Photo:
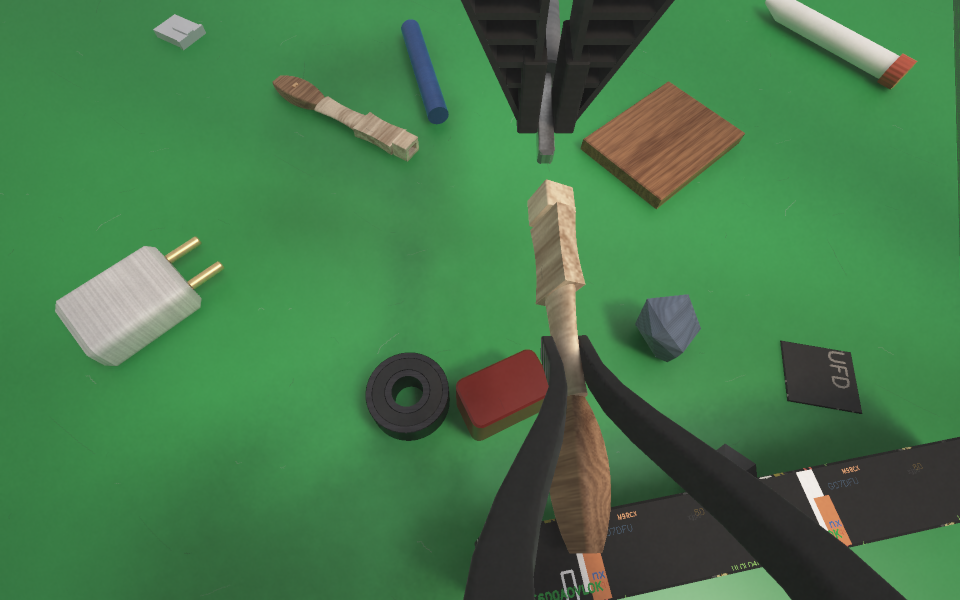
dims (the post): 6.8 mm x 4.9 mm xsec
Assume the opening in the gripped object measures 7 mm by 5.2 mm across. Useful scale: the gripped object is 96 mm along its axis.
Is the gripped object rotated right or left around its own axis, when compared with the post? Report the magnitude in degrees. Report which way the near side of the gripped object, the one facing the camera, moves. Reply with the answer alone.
Right, 25°

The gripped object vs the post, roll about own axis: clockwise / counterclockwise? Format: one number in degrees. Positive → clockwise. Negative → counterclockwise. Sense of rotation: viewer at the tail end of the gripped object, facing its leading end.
25

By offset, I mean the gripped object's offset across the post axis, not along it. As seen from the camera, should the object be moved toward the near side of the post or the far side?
far

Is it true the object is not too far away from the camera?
Yes

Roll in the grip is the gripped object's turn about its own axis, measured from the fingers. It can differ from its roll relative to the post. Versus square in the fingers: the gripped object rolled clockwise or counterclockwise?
Clockwise

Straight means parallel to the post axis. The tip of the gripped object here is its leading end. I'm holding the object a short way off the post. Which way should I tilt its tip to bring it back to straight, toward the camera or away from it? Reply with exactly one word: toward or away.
toward

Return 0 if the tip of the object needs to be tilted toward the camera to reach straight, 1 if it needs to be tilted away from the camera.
0

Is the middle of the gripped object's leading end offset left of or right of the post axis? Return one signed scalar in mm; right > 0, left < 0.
0.7

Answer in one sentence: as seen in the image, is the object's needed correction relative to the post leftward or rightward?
Its needed correction is leftward.

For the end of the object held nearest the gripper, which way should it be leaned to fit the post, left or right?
left

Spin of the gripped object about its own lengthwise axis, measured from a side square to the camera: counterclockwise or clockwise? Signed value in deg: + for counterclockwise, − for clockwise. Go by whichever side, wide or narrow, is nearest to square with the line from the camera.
-35

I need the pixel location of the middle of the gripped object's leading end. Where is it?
(549, 194)

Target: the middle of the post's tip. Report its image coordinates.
(545, 159)

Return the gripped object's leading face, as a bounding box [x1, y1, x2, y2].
[526, 178, 573, 208]

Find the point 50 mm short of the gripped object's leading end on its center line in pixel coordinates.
(565, 350)

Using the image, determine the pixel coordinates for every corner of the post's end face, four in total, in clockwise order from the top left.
(540, 153), (553, 153), (550, 164), (538, 164)

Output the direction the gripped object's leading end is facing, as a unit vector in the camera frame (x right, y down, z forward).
[-0.02, -0.89, 0.46]

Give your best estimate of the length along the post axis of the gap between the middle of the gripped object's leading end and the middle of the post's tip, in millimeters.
13.5 mm

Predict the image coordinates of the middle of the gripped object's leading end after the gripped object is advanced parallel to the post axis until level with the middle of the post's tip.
(547, 155)

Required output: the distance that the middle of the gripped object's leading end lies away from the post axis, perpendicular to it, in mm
2.2 mm
